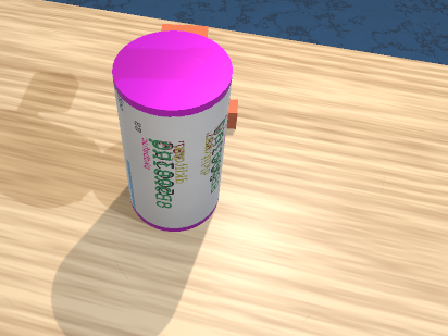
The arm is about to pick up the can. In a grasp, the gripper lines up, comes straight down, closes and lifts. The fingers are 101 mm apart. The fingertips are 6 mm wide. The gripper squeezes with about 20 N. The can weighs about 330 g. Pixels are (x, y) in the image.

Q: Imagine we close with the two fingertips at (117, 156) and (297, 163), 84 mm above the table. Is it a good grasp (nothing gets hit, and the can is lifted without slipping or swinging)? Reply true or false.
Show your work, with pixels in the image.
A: Way in: clear.
The fingers overlap it by 38 mm from their tips.
They only catch its edge, so the first finger pushes it aside.
Answer: false
